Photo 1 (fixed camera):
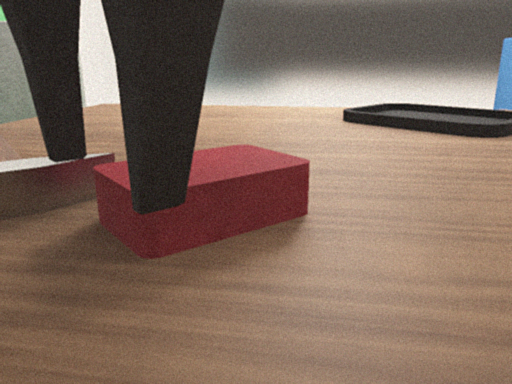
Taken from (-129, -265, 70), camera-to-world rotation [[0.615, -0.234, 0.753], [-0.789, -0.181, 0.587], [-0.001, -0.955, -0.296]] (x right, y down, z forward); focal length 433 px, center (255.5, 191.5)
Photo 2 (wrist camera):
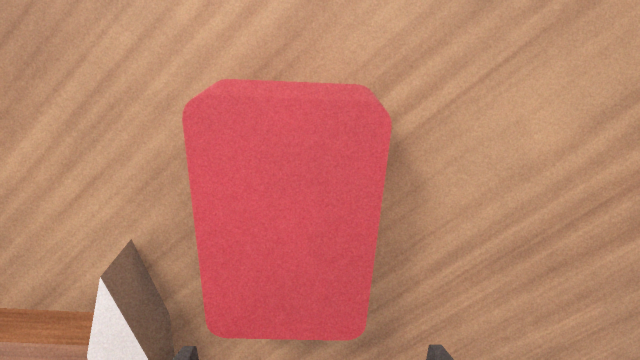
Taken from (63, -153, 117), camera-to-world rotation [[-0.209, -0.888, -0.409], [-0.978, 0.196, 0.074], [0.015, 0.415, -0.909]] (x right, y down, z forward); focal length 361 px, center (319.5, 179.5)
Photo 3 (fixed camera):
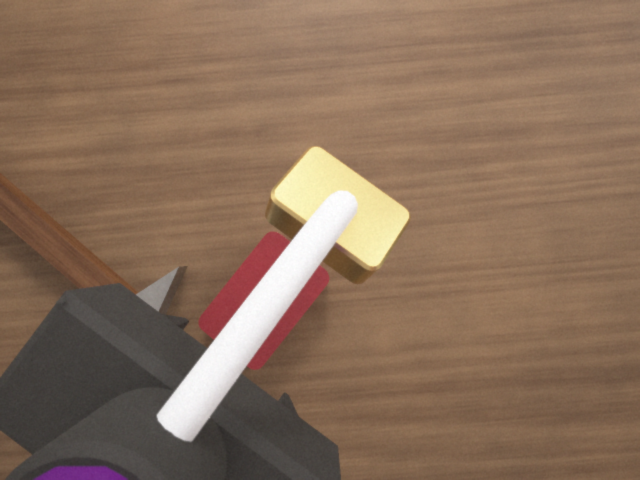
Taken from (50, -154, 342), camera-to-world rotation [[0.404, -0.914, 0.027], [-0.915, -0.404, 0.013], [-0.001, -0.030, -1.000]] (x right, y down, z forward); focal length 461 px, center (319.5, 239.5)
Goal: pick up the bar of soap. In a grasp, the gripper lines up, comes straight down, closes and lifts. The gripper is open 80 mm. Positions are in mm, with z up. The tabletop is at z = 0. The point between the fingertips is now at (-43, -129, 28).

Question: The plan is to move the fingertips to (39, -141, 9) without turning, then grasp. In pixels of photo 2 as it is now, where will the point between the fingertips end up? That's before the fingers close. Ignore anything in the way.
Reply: (292, 109)

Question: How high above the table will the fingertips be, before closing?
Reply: 9 mm

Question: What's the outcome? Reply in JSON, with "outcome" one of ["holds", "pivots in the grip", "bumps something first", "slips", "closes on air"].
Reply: {"outcome": "holds"}

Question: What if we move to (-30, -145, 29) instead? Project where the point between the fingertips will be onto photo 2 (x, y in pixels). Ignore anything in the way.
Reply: (350, 324)
